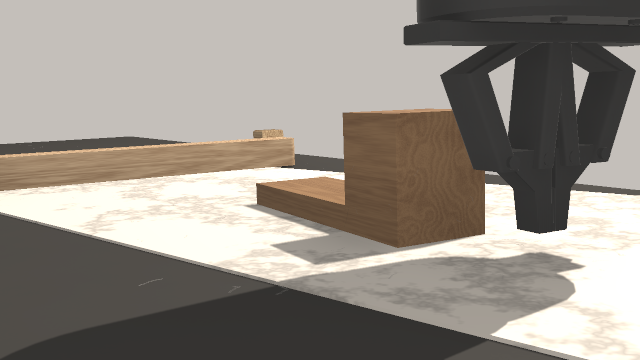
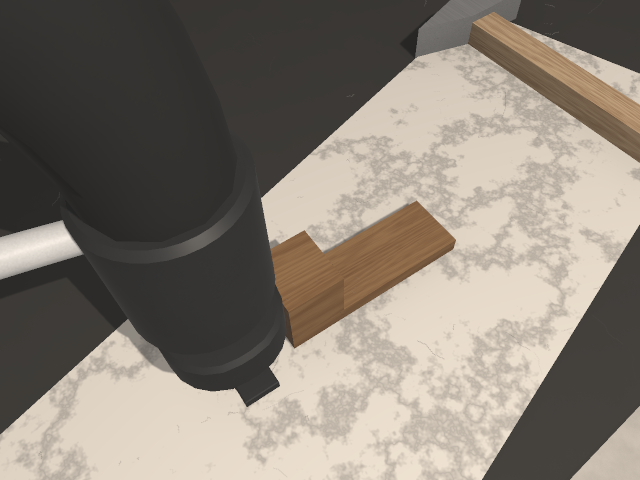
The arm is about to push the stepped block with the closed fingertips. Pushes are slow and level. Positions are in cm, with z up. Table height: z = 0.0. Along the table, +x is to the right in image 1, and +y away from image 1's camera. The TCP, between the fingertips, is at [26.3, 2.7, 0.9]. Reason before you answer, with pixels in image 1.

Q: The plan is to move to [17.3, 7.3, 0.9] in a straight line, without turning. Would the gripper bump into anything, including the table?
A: Path of the gripper's tip: [541, 229] to [285, 214]
Height above the table: 0.9 cm to 0.9 cm
After 3.6 cm, a finger hits the stepped block at [415, 159].
Answer: Yes
